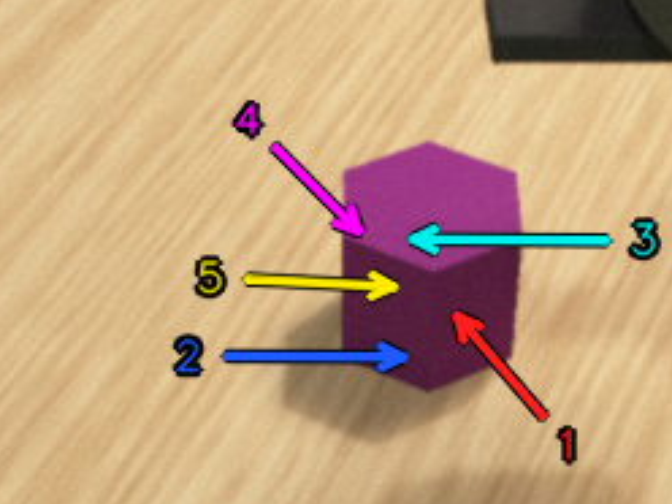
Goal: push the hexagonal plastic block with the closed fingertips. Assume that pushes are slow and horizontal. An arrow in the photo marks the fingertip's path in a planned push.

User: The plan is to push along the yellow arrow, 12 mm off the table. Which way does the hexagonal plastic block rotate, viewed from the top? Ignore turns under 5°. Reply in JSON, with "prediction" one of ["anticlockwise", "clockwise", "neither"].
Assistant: {"prediction": "neither"}
